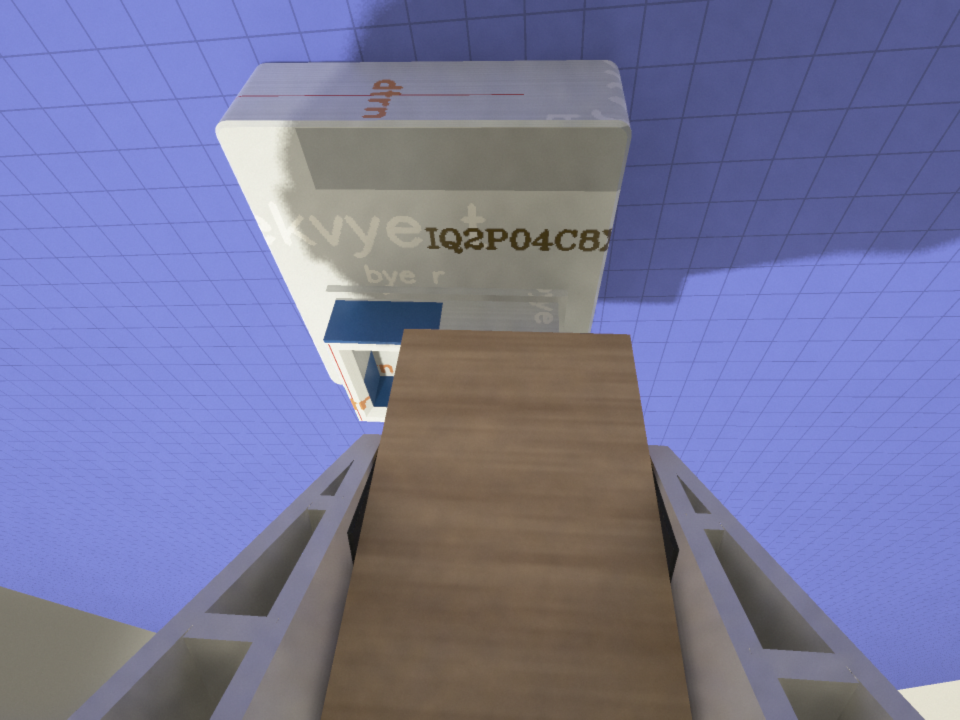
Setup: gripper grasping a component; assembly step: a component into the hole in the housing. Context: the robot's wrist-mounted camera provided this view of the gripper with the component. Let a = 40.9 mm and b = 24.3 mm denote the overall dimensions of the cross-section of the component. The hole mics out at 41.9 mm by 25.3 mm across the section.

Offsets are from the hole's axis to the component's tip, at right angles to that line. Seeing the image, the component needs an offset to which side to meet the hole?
The left
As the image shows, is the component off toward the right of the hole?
Yes
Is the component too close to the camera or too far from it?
Too close
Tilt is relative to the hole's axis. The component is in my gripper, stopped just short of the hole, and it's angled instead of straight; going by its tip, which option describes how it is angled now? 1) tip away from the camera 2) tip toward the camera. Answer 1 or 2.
1
